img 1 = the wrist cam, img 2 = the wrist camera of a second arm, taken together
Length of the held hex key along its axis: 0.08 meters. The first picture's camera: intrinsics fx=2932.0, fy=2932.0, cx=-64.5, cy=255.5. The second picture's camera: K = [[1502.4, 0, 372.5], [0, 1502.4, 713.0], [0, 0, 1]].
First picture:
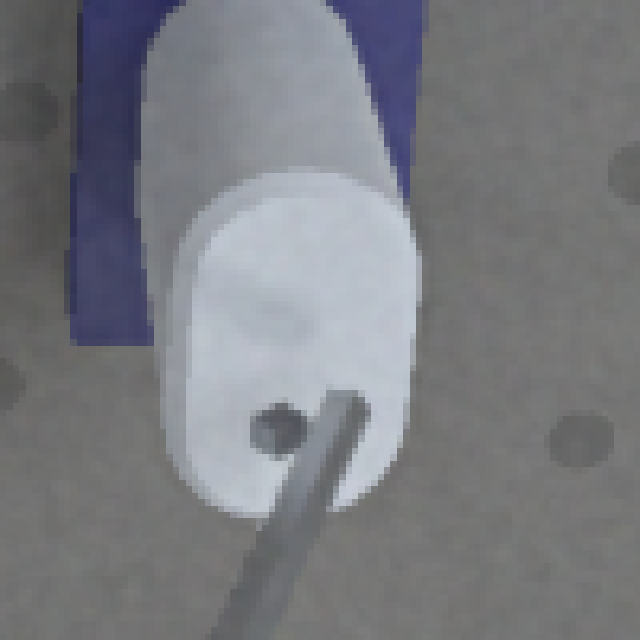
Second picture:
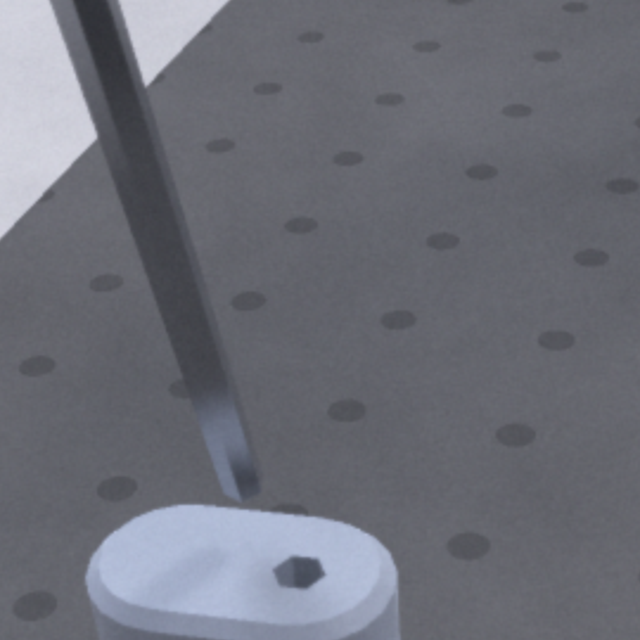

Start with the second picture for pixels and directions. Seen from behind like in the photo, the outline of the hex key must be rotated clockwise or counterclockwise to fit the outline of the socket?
counterclockwise
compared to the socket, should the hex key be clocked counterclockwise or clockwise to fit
counterclockwise
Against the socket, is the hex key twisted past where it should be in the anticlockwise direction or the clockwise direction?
clockwise
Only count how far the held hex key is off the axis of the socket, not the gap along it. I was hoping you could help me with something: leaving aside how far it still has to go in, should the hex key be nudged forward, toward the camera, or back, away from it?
forward
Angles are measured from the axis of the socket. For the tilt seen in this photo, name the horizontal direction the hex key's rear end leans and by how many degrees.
Left, 5.7°
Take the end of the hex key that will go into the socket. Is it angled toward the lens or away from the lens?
Away from the lens
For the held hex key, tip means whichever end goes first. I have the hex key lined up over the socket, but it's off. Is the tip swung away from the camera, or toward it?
Away from the camera.
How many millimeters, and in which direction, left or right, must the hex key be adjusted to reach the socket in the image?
3.4 mm, right
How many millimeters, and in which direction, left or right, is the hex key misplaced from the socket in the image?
3.4 mm, left
